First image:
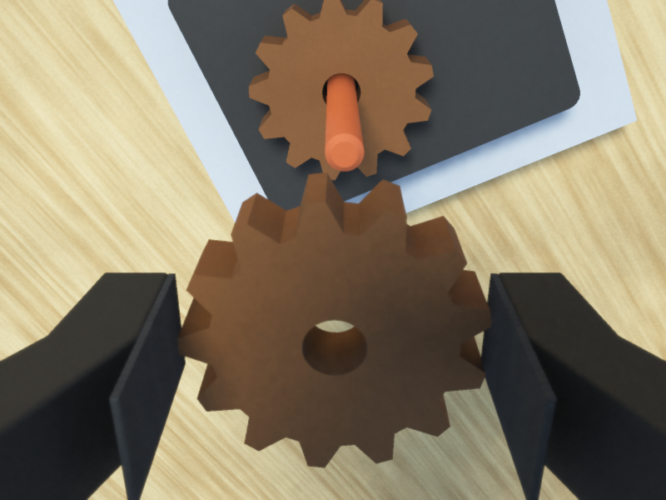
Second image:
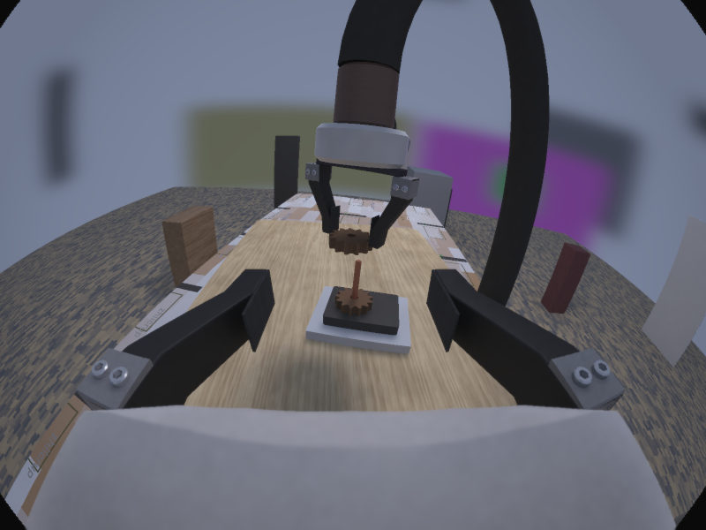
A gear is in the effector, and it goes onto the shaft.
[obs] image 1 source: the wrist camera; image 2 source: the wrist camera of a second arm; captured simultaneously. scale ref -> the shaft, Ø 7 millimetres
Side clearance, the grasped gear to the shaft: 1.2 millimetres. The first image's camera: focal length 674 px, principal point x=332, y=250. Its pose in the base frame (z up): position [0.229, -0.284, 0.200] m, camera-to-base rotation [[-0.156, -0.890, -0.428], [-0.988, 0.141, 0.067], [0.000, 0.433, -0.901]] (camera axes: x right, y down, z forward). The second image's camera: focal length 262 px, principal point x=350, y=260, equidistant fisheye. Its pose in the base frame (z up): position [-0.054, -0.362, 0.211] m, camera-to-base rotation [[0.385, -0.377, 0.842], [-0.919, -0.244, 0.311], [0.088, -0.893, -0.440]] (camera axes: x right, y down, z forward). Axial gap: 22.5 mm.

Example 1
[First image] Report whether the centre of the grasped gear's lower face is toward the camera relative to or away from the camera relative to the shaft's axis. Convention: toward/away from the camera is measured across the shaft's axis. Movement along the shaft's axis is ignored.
away

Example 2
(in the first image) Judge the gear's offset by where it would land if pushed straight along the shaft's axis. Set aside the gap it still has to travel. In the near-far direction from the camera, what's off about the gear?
It's too far from the camera.
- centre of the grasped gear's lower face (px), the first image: x=335, y=307
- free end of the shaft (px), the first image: x=344, y=154
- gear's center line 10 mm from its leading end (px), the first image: x=334, y=342
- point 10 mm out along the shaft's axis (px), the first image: x=345, y=173
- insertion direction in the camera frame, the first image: [0.00, -0.43, 0.90]
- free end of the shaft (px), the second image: x=358, y=260
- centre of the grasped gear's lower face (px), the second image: x=350, y=246
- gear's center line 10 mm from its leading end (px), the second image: x=351, y=236
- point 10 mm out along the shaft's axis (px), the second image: x=359, y=252
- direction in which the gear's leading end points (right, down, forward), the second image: [-0.08, 0.90, 0.44]
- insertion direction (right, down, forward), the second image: [-0.09, 0.89, 0.44]
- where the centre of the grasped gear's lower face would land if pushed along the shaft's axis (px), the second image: x=348, y=265
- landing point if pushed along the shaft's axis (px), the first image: x=334, y=246
